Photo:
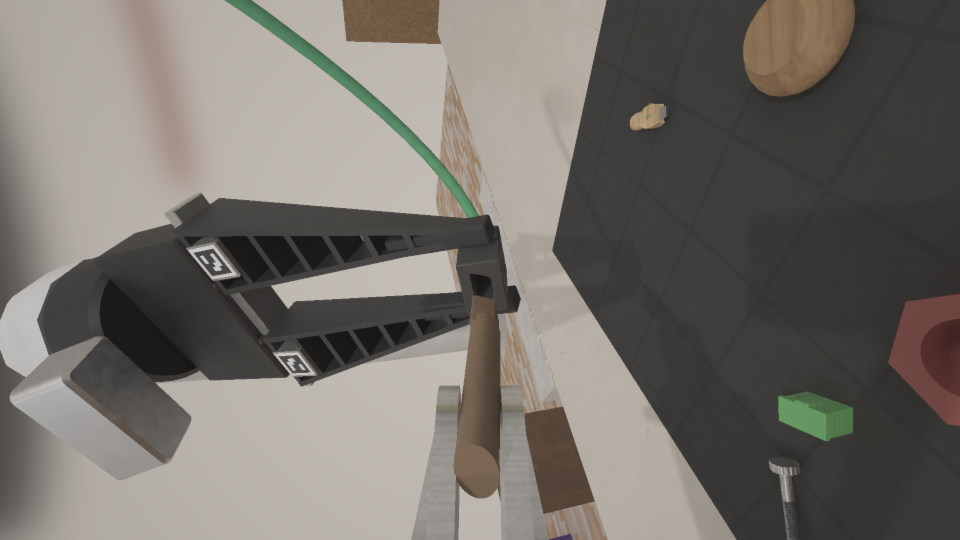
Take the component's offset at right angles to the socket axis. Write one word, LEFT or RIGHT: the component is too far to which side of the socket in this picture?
RIGHT
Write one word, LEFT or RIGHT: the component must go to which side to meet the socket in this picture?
LEFT
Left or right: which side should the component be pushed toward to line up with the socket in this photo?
left
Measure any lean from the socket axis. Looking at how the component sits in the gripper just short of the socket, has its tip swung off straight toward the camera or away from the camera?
Its tip has swung 11° away from the camera.
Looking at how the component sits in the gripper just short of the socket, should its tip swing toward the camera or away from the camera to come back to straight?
Its tip should swing 11° toward the camera.
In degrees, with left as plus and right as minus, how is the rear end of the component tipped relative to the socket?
+2°
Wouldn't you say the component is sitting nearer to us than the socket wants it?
Yes
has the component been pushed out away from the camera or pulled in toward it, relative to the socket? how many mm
pulled in toward the camera, 4.5 mm
